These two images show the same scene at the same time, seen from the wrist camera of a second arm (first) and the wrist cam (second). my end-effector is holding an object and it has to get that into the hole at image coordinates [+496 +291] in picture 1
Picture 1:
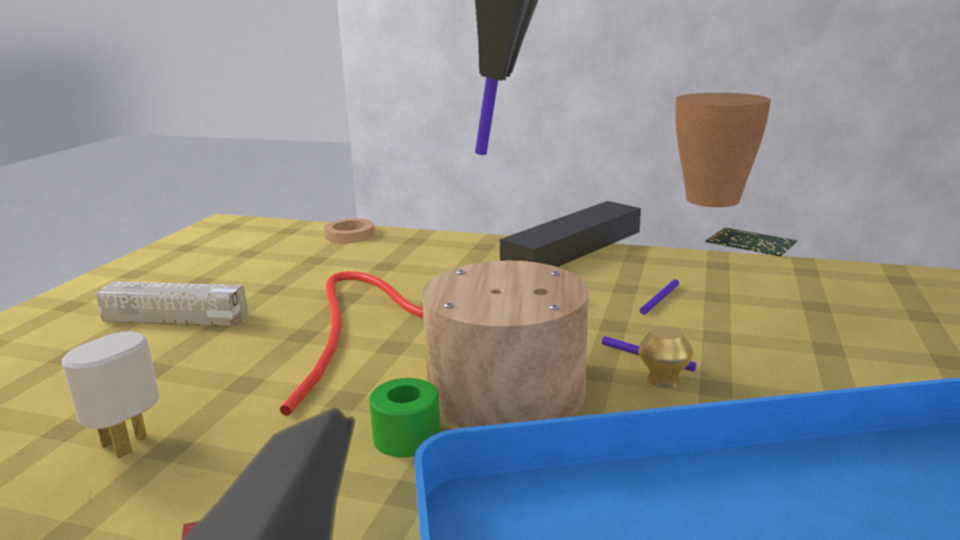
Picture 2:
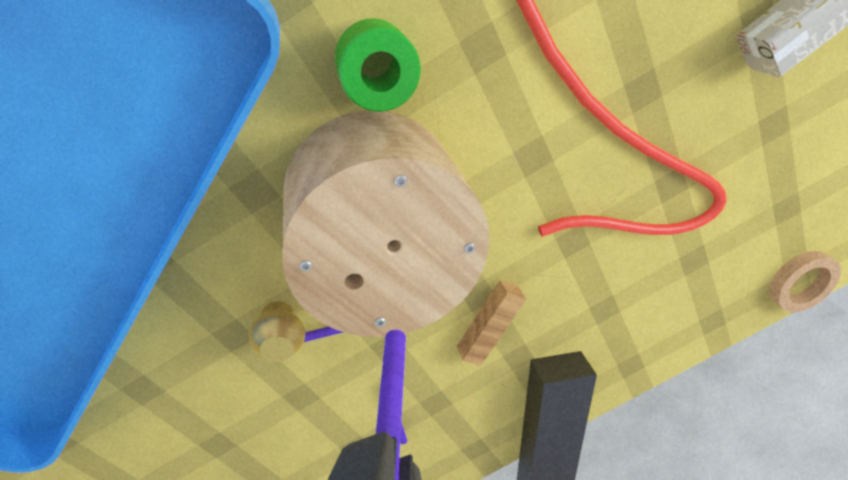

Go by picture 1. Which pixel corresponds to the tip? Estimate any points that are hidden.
(480, 153)
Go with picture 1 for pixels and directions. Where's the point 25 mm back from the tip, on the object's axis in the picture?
(490, 90)
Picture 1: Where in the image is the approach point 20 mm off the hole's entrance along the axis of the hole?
(495, 249)
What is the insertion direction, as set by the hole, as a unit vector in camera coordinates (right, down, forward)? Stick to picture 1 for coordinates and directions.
[0.03, 0.93, 0.36]
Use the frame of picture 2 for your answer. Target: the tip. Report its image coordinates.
(395, 337)
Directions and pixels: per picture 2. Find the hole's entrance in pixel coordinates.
(394, 247)
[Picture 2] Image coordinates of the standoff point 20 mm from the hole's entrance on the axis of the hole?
(404, 278)
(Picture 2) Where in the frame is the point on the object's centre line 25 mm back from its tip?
(388, 425)
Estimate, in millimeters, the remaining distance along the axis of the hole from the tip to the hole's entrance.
67.5 mm
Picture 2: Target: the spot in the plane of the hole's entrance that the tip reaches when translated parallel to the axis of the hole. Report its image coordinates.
(362, 206)
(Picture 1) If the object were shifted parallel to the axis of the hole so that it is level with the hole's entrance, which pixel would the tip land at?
(484, 309)
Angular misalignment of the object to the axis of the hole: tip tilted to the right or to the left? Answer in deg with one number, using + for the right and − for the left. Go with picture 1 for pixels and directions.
-10
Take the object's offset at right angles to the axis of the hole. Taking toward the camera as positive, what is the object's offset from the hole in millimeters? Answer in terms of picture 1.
19.6 mm
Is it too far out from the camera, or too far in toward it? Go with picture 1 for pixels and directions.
Too far in toward the camera, 19.6 mm.
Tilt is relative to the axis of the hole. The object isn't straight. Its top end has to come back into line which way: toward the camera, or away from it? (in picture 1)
away
